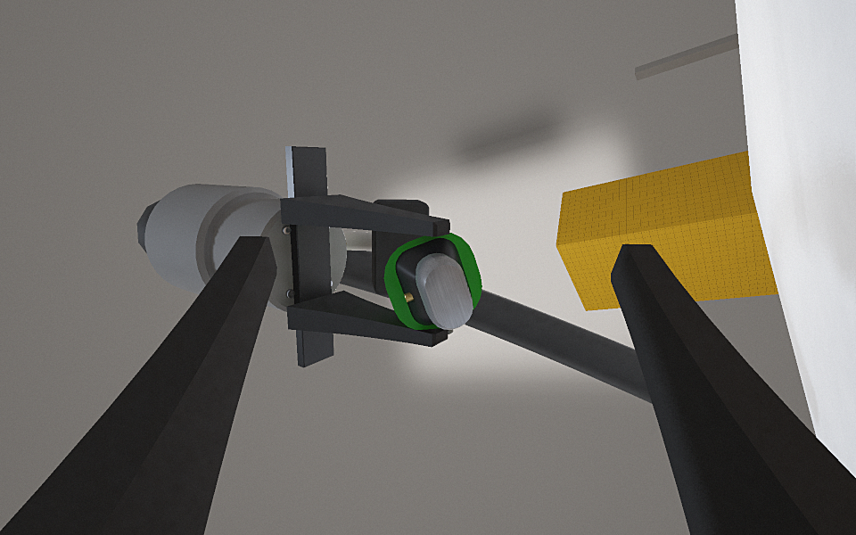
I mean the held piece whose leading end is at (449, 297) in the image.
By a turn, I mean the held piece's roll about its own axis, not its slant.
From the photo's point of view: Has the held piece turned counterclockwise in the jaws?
Yes
